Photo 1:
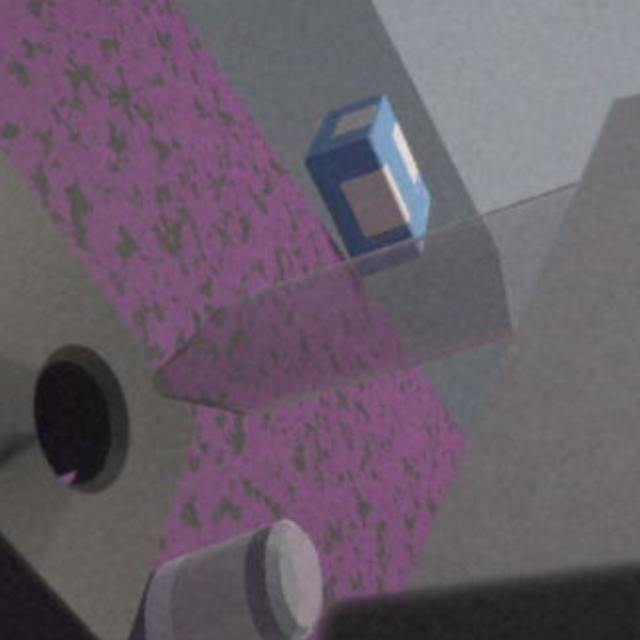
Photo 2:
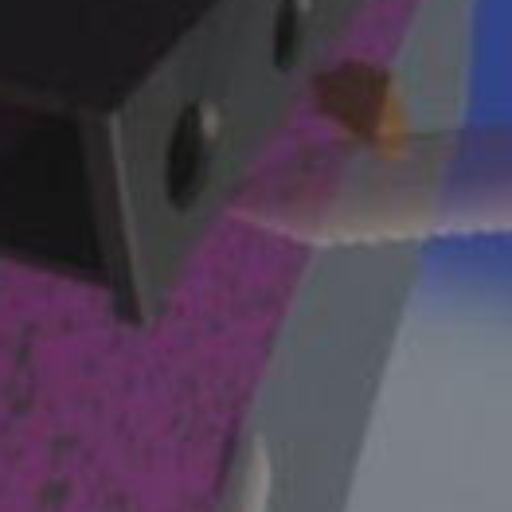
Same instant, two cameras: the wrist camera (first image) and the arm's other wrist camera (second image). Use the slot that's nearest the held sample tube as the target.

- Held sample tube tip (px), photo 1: (164, 382)
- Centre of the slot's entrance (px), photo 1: (85, 416)
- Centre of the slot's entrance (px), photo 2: (192, 152)
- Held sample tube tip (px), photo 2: (229, 201)
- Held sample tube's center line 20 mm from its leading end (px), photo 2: (348, 191)
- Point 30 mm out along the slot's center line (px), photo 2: (369, 192)
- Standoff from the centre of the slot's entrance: 7.5 mm
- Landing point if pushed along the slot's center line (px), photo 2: (187, 191)
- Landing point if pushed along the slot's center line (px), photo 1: (111, 402)
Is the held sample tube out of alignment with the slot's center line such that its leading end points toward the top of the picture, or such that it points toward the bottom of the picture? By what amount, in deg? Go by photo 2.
16 degrees down
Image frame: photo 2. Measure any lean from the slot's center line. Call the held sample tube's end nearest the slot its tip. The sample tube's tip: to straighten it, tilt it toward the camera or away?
Toward, by 3°.
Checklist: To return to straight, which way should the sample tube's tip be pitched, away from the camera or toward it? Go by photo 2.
The tip should be pitched 3° toward the camera.
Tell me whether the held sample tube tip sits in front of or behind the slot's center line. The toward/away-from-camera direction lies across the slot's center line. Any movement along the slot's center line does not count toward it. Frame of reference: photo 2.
Behind
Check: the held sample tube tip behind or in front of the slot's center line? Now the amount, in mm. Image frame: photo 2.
1.3 mm behind
